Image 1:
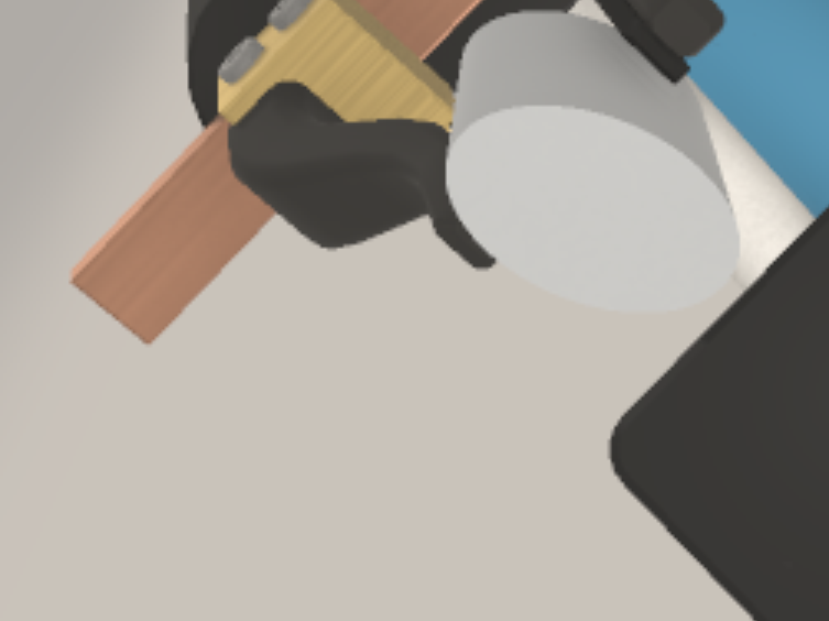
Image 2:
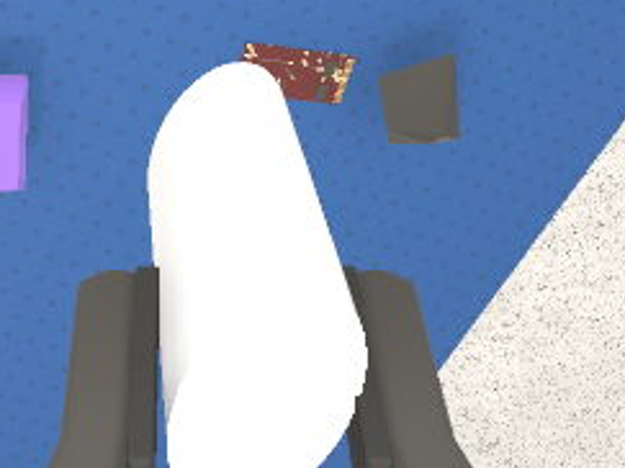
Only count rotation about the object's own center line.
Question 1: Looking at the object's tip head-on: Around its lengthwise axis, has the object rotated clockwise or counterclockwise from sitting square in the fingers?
counterclockwise
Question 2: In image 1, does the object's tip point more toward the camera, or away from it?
toward
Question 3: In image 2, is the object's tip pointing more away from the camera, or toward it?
away
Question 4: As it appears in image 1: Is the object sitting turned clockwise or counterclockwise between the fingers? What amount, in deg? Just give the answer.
counterclockwise, 20°
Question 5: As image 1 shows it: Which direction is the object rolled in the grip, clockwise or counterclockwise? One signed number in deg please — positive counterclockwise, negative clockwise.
+20
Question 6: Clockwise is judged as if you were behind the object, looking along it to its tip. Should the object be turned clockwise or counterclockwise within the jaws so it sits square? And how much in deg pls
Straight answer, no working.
counterclockwise, 20°
